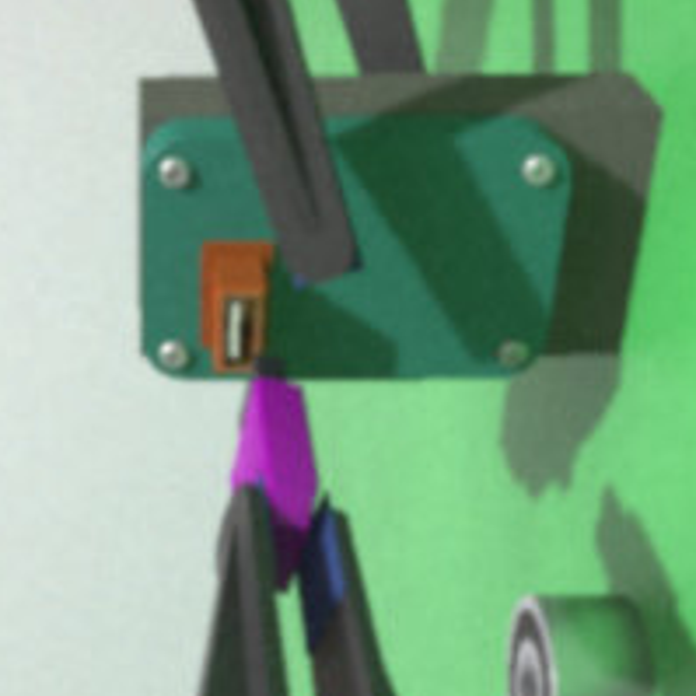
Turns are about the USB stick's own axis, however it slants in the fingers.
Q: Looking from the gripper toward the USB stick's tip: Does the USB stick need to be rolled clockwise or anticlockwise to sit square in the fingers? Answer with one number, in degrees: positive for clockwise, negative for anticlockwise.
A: 8
